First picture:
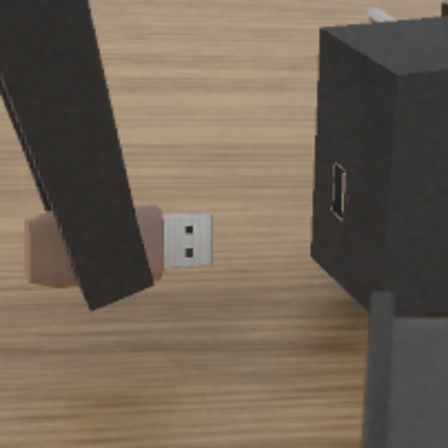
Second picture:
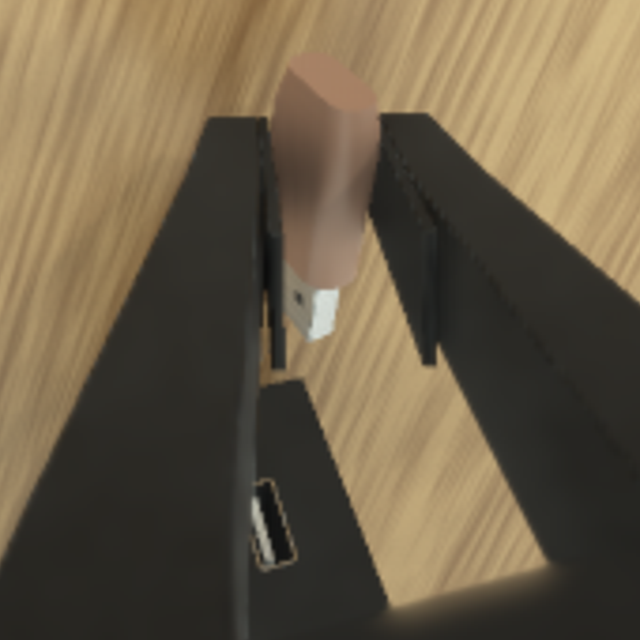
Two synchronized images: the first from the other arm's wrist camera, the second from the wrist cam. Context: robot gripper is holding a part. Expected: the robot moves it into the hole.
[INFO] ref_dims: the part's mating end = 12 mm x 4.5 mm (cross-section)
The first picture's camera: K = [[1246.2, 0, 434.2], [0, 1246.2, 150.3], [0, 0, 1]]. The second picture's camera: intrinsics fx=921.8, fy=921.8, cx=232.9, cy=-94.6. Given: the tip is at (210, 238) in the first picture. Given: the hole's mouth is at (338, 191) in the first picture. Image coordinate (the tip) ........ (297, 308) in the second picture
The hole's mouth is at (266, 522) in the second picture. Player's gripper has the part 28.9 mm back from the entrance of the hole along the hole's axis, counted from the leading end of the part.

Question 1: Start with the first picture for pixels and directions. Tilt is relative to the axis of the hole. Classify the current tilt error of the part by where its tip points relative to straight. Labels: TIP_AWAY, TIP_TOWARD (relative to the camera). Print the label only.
TIP_TOWARD
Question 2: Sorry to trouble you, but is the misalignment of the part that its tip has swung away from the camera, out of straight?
No
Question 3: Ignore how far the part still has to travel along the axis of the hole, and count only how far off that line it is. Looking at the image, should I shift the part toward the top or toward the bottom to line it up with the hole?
Shift it toward the top of the image.
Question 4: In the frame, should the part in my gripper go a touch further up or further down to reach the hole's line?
up
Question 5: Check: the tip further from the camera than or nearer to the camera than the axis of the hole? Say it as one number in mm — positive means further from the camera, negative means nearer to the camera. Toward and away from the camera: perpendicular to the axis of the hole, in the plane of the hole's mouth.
+12.0
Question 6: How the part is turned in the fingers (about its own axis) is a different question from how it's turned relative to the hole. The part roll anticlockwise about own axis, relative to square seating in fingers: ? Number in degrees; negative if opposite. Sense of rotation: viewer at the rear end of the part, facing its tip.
+31
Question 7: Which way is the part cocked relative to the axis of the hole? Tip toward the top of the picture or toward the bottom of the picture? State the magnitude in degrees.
6° down
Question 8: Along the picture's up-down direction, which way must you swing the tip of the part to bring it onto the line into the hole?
Upward
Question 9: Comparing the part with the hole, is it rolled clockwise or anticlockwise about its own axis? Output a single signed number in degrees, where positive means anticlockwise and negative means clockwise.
+17
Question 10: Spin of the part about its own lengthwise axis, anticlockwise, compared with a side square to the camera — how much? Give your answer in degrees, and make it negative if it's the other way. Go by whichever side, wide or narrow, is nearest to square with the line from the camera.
-8
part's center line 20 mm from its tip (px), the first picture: (124, 244)
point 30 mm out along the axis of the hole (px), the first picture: (219, 211)
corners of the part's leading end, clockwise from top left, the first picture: (206, 211), (212, 214), (213, 265), (207, 262)
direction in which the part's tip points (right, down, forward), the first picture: [0.89, -0.03, 0.46]
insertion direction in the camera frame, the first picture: [0.85, -0.13, 0.50]
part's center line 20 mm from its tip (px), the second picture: (313, 204)
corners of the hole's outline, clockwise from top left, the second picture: (240, 488), (270, 481), (294, 559), (261, 568)
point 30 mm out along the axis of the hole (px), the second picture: (265, 371)
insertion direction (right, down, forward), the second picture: [0.02, 0.93, 0.36]
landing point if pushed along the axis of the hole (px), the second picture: (296, 447)
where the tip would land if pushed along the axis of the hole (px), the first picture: (321, 218)
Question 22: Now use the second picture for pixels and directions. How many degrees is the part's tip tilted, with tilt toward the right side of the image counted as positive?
-6°
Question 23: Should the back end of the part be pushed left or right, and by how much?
Left, 6°
